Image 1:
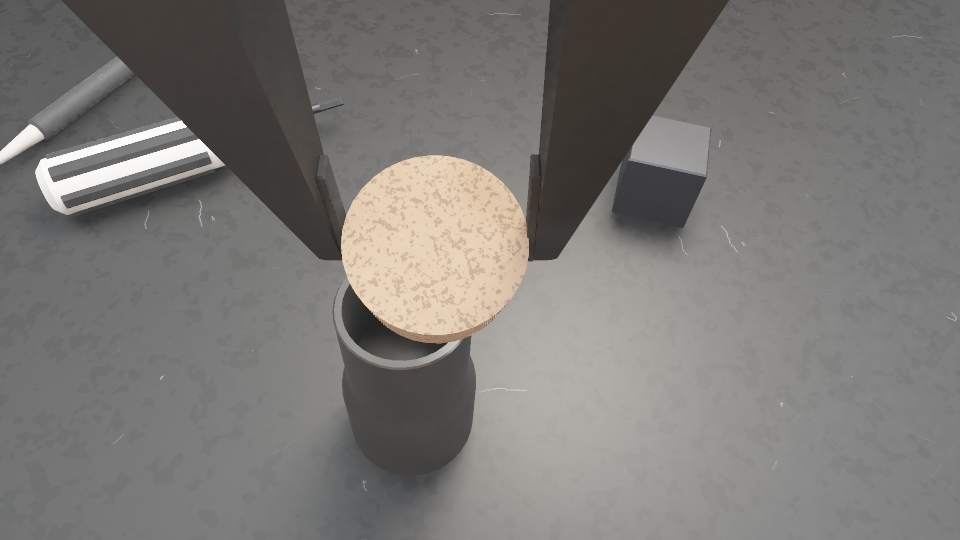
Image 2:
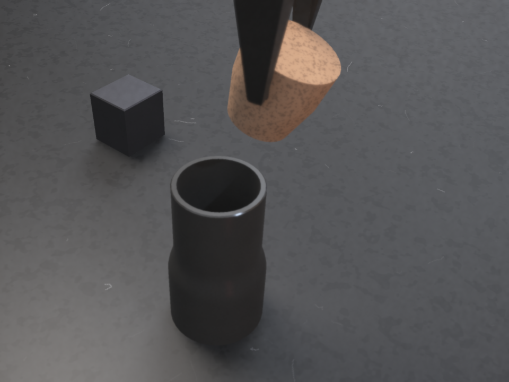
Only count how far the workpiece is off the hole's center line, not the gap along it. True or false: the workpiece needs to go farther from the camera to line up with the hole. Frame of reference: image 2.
False
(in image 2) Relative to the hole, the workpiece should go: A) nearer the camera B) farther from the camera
A
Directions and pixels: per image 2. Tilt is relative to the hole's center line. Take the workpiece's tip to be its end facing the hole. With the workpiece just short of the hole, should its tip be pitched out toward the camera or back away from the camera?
Out toward the camera
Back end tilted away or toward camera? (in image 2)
toward
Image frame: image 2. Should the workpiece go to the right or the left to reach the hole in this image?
The left
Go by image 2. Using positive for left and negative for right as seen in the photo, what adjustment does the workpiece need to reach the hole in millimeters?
+12.4 mm
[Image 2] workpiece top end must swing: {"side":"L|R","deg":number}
{"side":"L","deg":19}
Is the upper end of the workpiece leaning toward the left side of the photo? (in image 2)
No
